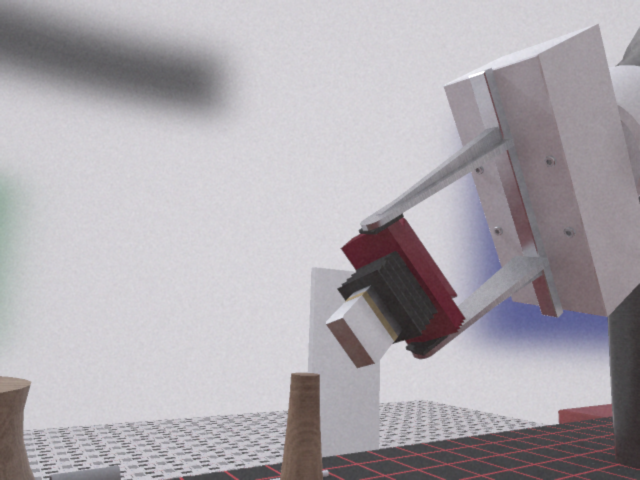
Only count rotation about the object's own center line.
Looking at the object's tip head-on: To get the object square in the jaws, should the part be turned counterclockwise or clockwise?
Clockwise

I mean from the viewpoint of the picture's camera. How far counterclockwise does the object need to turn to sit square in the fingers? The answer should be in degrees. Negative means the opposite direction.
-16

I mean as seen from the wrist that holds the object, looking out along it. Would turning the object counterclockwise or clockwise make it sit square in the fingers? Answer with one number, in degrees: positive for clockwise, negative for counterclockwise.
-16
